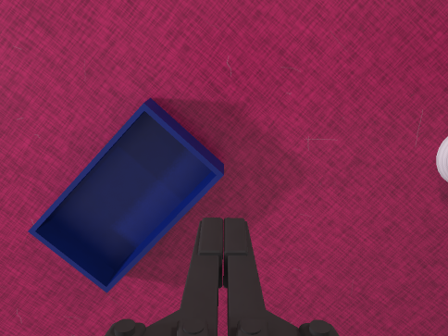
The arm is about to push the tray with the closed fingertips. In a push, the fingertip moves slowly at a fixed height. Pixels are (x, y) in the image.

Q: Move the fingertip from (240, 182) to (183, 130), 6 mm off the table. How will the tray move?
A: It slides, and turns counterclockwise by about 30° (seen from above).
